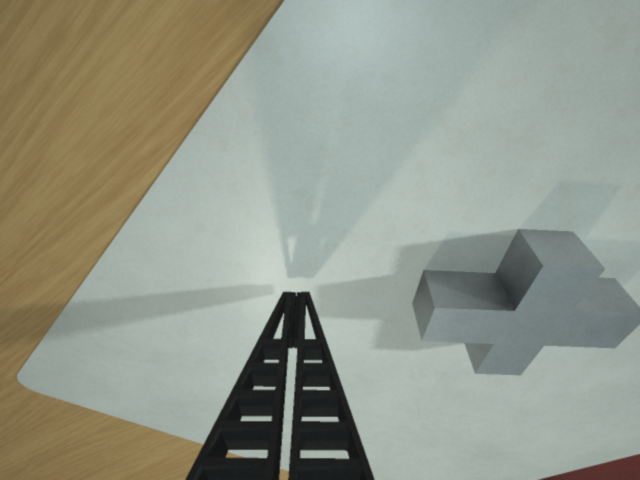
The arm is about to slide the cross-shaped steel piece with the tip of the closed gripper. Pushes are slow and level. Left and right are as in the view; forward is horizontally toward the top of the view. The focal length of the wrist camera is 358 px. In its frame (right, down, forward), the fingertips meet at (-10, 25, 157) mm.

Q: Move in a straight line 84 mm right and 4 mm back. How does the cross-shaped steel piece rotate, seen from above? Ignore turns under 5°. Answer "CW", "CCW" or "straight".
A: straight

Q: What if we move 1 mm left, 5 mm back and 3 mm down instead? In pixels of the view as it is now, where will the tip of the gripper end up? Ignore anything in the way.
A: (295, 299)
